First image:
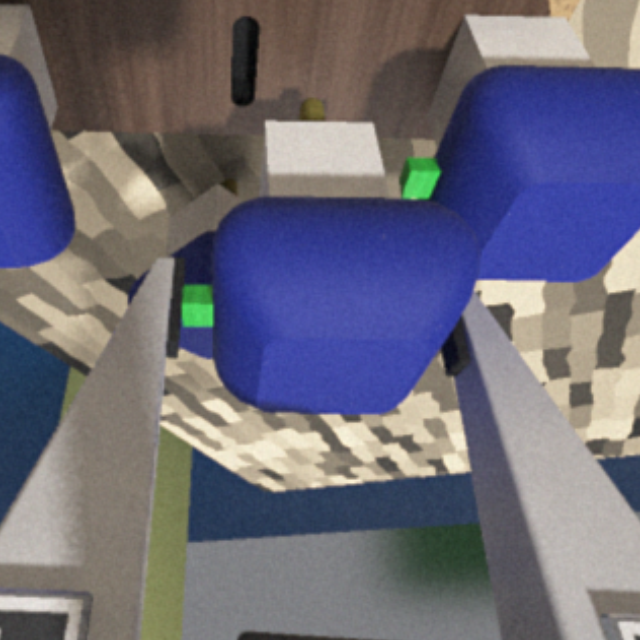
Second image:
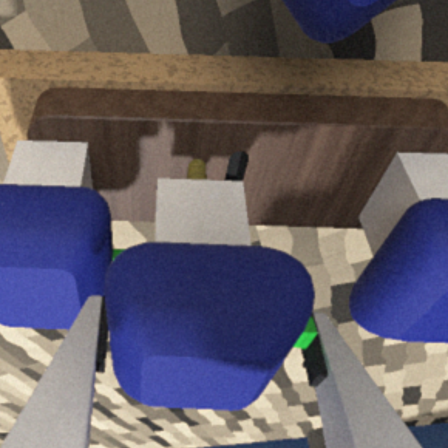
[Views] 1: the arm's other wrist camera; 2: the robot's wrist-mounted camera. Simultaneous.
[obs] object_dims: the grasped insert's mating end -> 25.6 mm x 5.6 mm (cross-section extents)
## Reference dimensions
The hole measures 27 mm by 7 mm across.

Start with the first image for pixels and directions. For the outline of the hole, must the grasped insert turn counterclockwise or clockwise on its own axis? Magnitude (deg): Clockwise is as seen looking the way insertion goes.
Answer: 0°
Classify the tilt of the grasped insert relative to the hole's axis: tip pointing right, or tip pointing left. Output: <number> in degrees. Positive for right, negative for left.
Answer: -1
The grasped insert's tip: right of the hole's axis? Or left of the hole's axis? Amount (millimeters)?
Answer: right, 15.2 mm
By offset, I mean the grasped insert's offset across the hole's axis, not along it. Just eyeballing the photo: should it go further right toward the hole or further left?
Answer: It should go further left.
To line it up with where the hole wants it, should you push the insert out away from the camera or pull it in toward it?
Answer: Pull in
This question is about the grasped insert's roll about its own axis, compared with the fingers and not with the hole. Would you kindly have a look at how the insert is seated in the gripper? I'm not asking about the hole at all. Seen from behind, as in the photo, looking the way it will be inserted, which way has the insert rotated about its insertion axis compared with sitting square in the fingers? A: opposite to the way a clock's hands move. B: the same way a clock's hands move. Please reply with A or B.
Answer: A
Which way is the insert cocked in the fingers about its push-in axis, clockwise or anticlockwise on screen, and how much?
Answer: anticlockwise, 4°
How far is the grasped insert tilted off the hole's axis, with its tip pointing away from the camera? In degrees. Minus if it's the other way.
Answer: 1
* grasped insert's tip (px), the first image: [306, 137]
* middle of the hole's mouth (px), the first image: [244, 64]
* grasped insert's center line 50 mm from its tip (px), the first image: [325, 294]
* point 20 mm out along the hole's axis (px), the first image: [244, 113]
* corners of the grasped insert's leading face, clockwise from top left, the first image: [301, 98], [323, 98], [310, 171], [291, 170]
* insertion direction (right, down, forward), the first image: [0.02, -0.81, 0.58]
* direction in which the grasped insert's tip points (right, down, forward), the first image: [0.01, -0.80, 0.60]
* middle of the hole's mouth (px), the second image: [233, 182]
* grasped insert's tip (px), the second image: [193, 189]
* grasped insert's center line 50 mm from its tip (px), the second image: [197, 317]
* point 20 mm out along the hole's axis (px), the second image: [238, 220]
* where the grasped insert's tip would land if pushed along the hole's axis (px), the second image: [191, 158]
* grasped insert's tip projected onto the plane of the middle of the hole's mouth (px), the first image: [302, 97]
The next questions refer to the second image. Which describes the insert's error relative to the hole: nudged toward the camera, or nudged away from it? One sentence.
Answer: It's nudged toward the camera.
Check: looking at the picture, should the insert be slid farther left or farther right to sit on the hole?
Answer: Farther right
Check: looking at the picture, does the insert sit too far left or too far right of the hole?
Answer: Too far left
